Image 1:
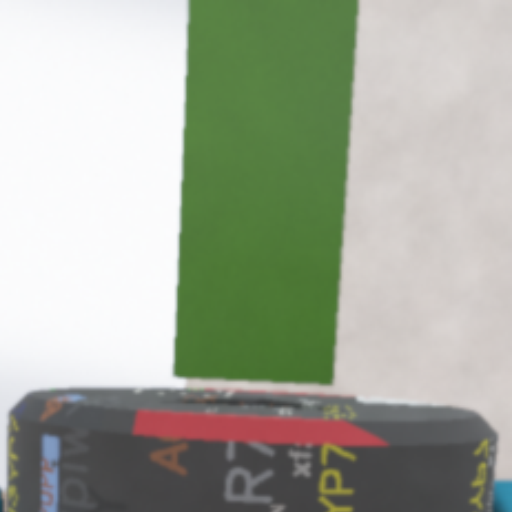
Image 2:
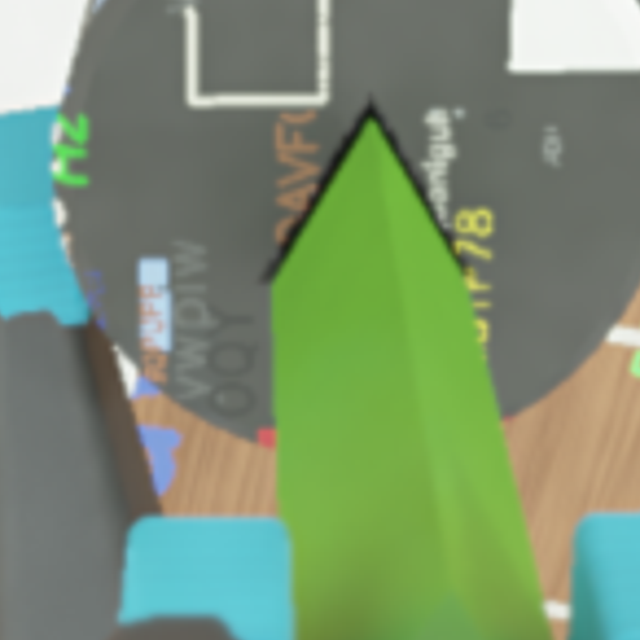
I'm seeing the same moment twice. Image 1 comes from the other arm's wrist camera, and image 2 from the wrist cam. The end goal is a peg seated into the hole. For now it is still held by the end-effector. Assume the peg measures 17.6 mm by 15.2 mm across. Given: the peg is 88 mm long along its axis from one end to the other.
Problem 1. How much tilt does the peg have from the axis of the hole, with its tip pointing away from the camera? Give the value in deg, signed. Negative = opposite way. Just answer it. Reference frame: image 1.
0
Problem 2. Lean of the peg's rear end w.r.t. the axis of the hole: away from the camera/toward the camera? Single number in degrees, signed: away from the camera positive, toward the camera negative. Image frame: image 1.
0
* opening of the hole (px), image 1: [253, 402]
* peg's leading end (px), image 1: [254, 380]
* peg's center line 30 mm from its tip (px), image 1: [269, 101]
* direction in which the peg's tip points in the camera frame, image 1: [-0.04, 0.98, 0.18]
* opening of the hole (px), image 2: [368, 221]
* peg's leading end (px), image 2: [369, 230]
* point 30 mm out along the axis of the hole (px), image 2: [386, 344]
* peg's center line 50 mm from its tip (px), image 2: [403, 464]
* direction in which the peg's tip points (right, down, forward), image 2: [0.02, -0.48, 0.88]
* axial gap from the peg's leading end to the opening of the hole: 2.6 mm
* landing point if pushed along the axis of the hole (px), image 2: [368, 221]
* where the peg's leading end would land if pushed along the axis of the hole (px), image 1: [253, 402]
